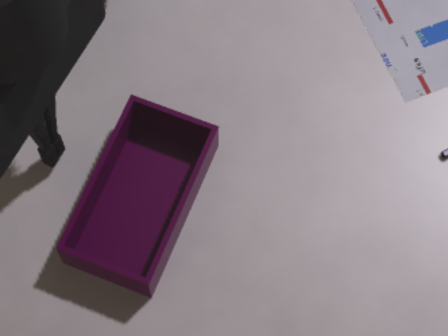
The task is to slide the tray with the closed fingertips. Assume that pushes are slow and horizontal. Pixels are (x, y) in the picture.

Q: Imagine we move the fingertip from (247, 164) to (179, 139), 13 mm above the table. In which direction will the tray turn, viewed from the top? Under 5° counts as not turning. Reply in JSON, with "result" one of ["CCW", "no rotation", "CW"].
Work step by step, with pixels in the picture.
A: In the picture, it goes mostly left.
The center of mass is at (141, 196).
The push's line passes above the center of mass.
Pushing left, above the center of mass, turns it counterclockwise.
Answer: {"result": "CCW"}
